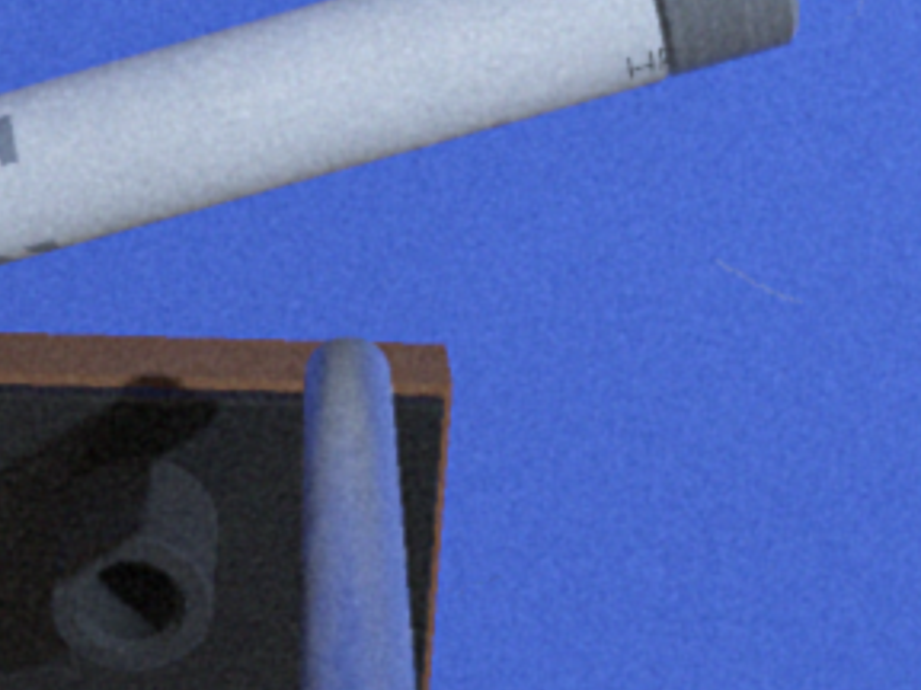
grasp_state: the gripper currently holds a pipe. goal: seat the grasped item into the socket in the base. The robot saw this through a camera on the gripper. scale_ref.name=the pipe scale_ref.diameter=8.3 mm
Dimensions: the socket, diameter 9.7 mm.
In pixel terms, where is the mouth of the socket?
[130, 606]
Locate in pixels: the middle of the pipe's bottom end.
[347, 374]
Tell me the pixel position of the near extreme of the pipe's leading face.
[350, 336]
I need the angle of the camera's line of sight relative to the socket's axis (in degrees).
35.3
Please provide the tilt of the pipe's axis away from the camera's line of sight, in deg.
26.3
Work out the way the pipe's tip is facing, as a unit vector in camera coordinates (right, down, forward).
[0.00, -0.36, 0.93]
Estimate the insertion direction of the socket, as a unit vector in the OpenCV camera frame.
[-0.02, -0.38, 0.92]
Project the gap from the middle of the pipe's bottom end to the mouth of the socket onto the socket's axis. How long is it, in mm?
1 mm
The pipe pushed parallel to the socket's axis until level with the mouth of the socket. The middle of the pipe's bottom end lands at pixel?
[346, 368]
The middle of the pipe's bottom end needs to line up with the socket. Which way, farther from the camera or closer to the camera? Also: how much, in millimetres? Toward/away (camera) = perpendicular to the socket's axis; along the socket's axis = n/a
29 mm farther
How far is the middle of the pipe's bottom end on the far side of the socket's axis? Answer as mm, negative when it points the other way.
-29
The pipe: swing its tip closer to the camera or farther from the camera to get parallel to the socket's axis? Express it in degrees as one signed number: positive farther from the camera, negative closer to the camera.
-1.4
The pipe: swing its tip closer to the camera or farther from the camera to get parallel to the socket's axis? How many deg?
1.4° closer
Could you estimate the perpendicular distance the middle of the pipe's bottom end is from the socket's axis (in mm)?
35
